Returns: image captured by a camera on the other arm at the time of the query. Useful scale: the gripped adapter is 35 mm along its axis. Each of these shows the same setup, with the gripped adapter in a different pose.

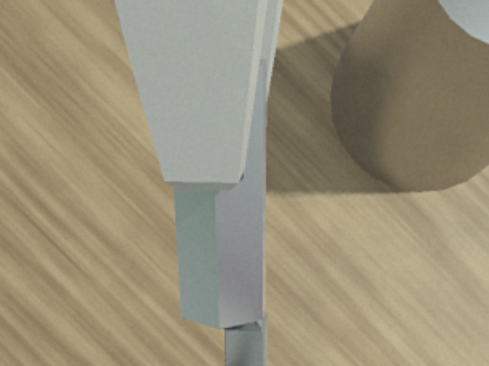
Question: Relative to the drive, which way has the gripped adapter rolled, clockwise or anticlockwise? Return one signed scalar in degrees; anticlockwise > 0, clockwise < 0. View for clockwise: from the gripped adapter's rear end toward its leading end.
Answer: -28
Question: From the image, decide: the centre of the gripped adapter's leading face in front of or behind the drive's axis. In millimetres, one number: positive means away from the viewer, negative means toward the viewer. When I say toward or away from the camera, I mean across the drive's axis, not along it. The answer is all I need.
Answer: -2.0
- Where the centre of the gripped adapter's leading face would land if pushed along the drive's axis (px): (224, 320)

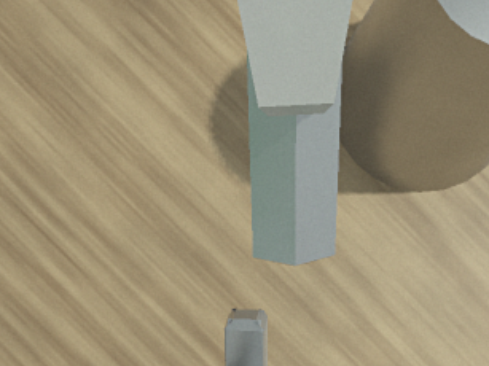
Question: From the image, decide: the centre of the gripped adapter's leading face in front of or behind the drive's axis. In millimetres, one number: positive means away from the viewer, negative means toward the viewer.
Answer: 2.8
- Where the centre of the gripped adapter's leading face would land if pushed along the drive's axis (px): (291, 307)

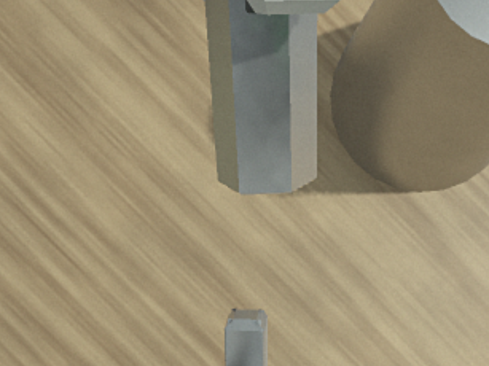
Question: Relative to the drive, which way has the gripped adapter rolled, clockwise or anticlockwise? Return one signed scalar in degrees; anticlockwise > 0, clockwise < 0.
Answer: 3
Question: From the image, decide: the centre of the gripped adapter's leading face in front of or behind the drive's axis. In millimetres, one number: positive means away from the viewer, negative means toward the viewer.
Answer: -0.2
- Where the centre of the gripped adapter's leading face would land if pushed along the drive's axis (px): (266, 314)

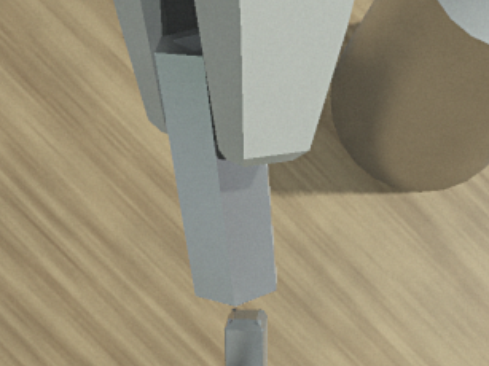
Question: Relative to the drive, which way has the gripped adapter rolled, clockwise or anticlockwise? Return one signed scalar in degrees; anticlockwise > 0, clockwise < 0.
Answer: 35
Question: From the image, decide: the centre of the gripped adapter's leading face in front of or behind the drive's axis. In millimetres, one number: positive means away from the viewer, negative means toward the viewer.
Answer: 0.4
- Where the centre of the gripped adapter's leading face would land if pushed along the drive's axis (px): (237, 313)

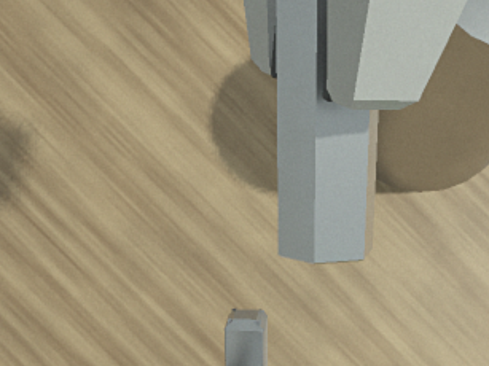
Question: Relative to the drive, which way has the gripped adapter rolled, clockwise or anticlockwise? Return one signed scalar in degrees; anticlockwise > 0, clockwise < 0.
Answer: 18
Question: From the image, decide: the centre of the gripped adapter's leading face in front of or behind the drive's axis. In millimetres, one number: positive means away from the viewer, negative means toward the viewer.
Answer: -3.4
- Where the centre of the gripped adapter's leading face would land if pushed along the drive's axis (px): (322, 324)

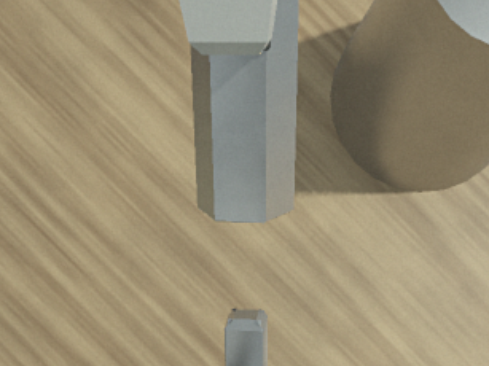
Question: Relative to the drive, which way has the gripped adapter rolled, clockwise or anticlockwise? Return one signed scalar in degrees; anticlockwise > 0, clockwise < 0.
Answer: 0
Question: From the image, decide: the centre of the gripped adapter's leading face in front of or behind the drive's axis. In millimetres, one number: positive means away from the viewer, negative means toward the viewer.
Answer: 0.0
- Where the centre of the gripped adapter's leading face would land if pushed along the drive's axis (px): (246, 314)

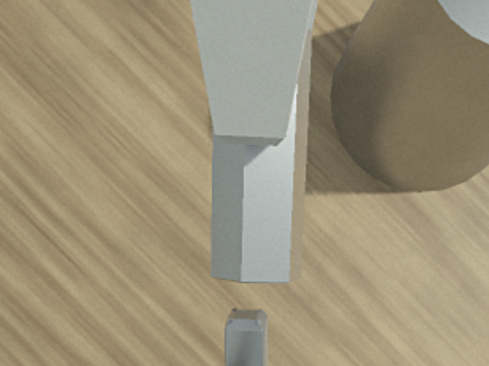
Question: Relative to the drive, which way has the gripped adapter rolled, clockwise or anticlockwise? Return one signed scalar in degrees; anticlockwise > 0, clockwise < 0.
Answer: 18
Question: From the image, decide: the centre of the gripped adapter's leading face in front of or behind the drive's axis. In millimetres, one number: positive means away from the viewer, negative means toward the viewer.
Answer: -0.1
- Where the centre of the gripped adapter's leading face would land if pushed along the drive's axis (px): (256, 314)
